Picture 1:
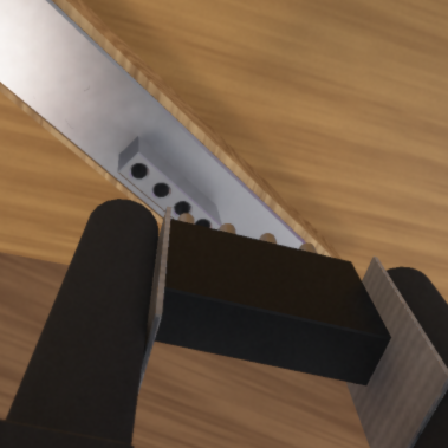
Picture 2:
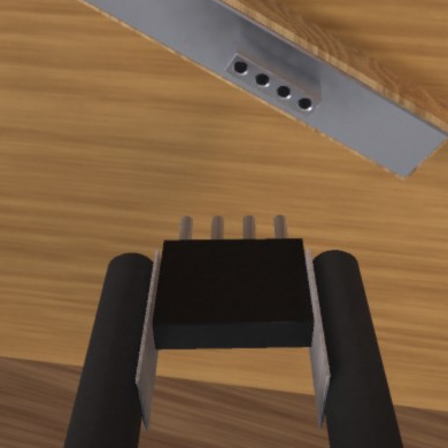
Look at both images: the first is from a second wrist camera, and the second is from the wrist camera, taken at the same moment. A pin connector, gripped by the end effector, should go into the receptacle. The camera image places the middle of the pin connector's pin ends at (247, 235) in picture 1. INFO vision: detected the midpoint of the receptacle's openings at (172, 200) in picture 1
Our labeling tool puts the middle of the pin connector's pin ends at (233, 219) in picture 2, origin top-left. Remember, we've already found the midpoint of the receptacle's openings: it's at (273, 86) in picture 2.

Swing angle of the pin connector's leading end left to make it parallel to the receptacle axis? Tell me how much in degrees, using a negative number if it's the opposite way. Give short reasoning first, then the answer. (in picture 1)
Leading end at (247, 235)
20 mm back along its center line: (259, 298)
If it were straight, that would be at (272, 303)
The difference has a component of 11.0 px left
At about 6.48 px/mm, that's 11.0 / 6.48 = 1.7 mm
Its back end leans asin(1.7 / 20) = 5° that way, so its leading end points right
Answer: 5

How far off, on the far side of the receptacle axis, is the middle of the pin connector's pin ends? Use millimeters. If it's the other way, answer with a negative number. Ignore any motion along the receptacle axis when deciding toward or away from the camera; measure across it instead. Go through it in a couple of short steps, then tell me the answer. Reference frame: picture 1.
Picture 1: leading end at (247, 235), receptacle at (172, 200)
Picture 2: leading end at (233, 219), receptacle at (273, 86)
Let g be the gap along the axis, d the offset away from picture 1's camera, and s the offset to the right in picture 1
s ≈ 14.5 mm
In picture 1 it looks 8.4 mm out along the axis: 0.47 g + 0.88 d - 0.1 s = 8.4
In picture 2 it looks 34.8 mm out along the axis: 0.56 g - 0.73 d + 0.39 s = 34.8
Solving: g = 39.3 mm, d = -9.8 mm
Answer: -9.8

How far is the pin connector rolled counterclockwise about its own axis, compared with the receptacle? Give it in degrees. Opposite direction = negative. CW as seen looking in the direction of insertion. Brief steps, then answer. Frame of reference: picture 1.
Across its leading end, its midline runs from (178, 219) to (313, 251)
Matched to the receptacle, that would run from (198, 188) to (292, 278)
So it's rolled about 31° counterclockwise
Answer: 31

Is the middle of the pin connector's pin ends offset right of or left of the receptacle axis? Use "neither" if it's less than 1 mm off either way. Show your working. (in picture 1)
Leading end at (247, 235), receptacle at (172, 200)
Gap along the axis ≈ 39.1 mm
Pushed straight in, it lands at (218, 155)
Its miss has a component of 55.3 px right
Scale that way ≈ 3.82 px/mm
Offset = 55.3 / 3.82 = 14.5 mm
Answer: right

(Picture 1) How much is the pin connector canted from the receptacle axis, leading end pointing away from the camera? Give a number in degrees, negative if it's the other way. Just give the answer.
4

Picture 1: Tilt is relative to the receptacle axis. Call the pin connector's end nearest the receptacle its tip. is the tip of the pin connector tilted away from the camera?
yes
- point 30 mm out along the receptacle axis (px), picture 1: (180, 266)
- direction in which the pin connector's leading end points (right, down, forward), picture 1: [-0.01, -0.38, 0.92]
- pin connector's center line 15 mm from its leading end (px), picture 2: (233, 272)
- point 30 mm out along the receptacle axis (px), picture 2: (268, 151)
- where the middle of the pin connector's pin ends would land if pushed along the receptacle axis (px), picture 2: (246, 124)
